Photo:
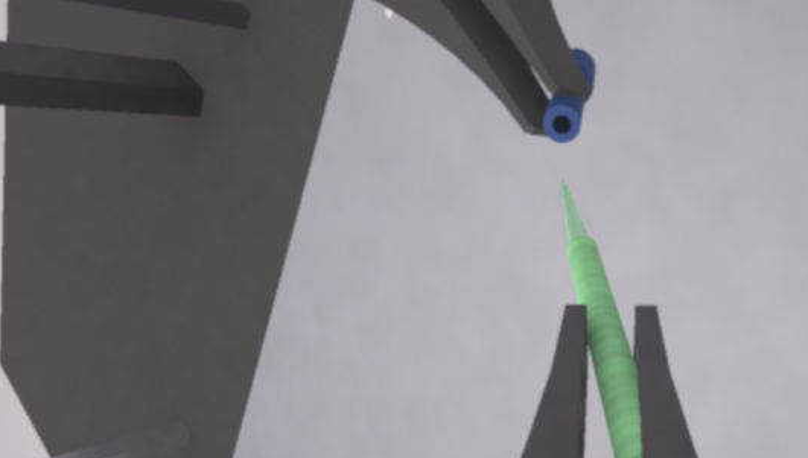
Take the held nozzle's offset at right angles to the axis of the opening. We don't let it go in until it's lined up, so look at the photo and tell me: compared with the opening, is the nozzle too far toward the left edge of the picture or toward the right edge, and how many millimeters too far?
Toward the right edge, 4.0 mm
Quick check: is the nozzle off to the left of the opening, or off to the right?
It's off to the right.
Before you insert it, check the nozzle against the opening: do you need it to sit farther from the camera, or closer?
Closer
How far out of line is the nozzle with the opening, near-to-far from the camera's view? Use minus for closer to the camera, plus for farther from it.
+7.4 mm
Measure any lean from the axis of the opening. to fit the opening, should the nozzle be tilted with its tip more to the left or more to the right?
right
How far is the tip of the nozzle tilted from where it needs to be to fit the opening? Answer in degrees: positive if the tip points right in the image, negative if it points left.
-9°
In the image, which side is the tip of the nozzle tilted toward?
Left
